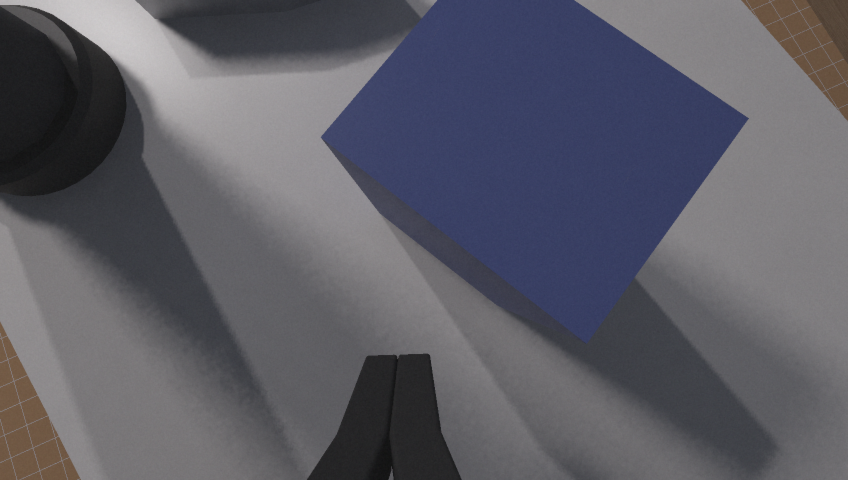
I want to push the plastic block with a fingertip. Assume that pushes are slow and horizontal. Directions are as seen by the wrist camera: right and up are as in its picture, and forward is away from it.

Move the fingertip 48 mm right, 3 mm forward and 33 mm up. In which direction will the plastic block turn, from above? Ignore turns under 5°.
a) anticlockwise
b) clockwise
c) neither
a

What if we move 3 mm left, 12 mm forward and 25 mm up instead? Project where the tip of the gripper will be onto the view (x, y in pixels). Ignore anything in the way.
(392, 285)

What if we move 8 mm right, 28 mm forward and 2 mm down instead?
(424, 349)
